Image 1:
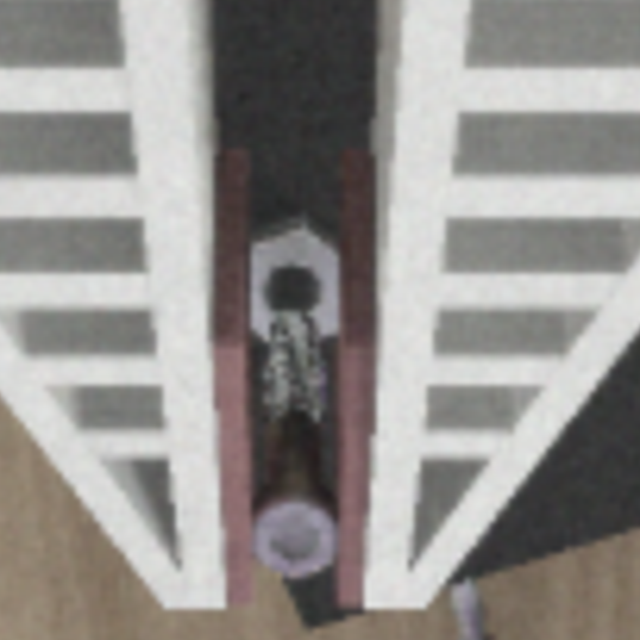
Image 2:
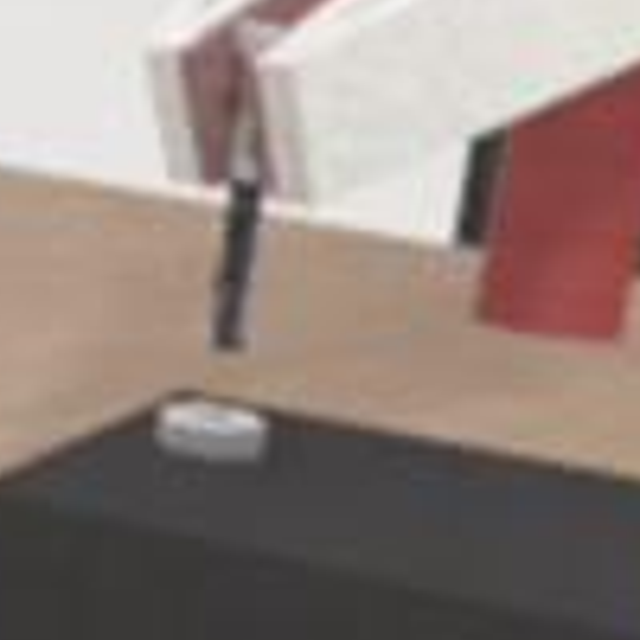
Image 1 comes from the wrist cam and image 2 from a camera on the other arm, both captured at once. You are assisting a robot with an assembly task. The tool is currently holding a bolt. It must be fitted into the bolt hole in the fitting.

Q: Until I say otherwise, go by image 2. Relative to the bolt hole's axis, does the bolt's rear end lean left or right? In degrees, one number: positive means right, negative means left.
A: 0
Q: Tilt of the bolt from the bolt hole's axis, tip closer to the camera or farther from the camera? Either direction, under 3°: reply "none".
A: none
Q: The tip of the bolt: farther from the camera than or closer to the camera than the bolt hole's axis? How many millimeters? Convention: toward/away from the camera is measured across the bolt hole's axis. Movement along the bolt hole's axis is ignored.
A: Closer, 0.3 mm
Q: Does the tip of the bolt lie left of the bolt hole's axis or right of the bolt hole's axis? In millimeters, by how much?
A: Right, 0.1 mm
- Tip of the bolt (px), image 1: (294, 332)
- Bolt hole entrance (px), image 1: (292, 293)
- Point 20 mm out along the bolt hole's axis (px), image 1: (292, 387)
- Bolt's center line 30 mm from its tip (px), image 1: (294, 489)
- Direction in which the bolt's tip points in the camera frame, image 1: [0.00, -0.60, 0.80]
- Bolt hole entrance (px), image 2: (213, 415)
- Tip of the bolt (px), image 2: (223, 349)
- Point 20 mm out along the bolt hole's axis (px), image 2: (235, 252)
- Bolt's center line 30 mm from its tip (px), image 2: (259, 96)
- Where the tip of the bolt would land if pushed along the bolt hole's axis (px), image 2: (213, 416)
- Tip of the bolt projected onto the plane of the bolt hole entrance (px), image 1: (294, 294)
